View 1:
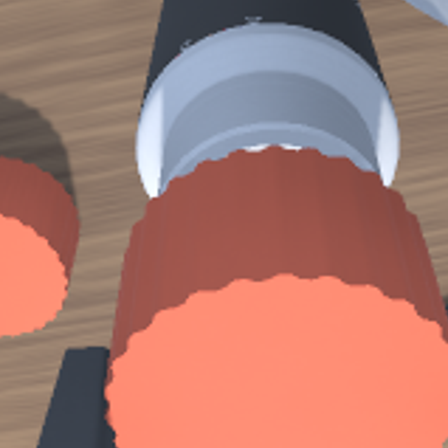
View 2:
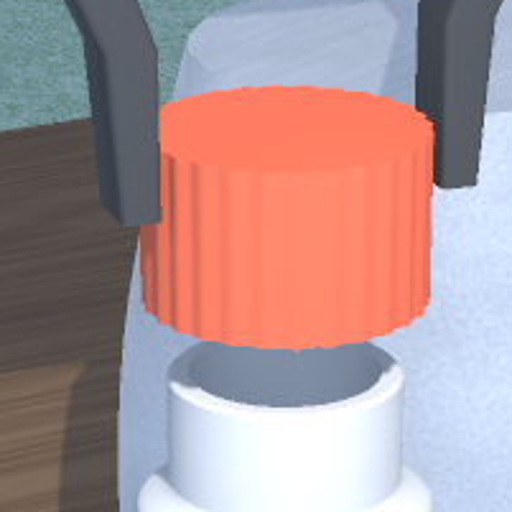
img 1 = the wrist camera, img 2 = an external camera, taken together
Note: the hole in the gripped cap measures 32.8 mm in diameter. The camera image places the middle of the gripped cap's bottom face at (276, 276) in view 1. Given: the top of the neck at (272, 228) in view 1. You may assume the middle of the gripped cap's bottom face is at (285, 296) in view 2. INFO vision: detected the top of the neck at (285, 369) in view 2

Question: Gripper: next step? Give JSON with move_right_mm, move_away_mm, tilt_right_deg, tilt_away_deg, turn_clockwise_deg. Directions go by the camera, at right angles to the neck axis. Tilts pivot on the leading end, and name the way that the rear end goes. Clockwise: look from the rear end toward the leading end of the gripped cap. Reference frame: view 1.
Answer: {"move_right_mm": 0.0, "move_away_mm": 0.0, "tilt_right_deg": 0, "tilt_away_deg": 0, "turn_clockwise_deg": 0}
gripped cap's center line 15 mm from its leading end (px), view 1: (282, 358)
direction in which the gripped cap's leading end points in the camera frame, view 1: [-0.10, -0.51, 0.85]
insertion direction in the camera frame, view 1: [-0.10, -0.51, 0.85]
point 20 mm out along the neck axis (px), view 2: (285, 230)
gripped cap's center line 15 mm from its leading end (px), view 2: (285, 190)
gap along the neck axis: 10.6 mm
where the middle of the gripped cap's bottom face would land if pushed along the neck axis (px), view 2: (285, 369)
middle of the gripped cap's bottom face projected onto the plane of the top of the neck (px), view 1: (273, 228)
